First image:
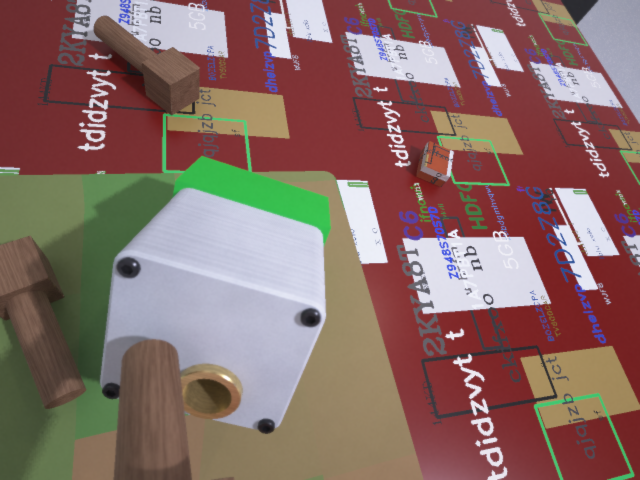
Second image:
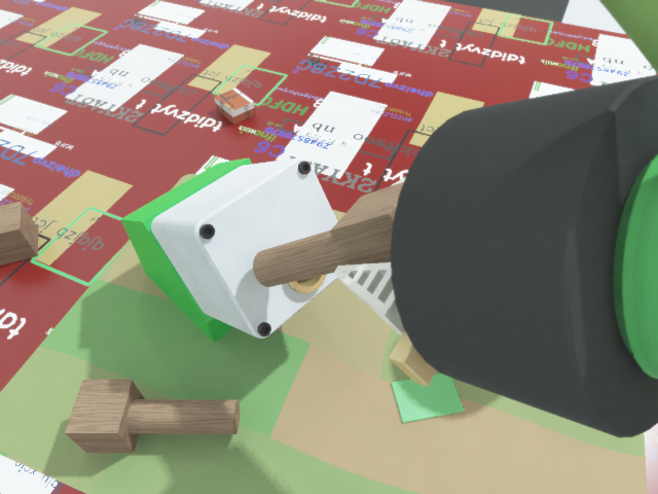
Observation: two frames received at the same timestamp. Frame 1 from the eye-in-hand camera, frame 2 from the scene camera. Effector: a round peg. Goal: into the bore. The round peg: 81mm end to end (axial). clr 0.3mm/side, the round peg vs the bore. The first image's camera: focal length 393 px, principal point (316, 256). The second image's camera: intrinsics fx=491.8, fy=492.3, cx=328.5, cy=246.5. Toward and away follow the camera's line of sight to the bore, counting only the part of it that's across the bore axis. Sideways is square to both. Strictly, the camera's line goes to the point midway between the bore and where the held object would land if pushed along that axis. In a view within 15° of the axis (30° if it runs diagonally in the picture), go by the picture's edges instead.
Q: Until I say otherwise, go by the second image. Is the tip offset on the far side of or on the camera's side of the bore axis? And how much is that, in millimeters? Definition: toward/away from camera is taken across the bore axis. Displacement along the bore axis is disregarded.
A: camera's side, 25.9 mm

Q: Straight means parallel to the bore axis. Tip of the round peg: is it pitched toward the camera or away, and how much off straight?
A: Toward, 11°

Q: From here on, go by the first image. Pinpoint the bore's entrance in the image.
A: (207, 396)

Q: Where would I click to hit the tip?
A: (150, 360)

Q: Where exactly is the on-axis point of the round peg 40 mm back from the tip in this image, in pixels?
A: (153, 467)

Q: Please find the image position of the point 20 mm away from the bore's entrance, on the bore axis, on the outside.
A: (191, 445)

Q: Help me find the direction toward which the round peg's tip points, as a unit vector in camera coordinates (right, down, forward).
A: [-0.36, -0.45, 0.82]

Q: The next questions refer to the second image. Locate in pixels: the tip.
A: (267, 268)

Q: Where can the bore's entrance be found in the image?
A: (308, 269)

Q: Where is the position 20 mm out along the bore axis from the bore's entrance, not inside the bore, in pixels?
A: (332, 273)

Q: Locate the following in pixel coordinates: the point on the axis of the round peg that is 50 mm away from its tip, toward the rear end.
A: (351, 246)

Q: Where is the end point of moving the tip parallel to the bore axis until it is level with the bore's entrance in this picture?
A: (262, 267)

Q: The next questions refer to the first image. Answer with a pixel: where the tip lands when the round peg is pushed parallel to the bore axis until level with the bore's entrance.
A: (155, 351)
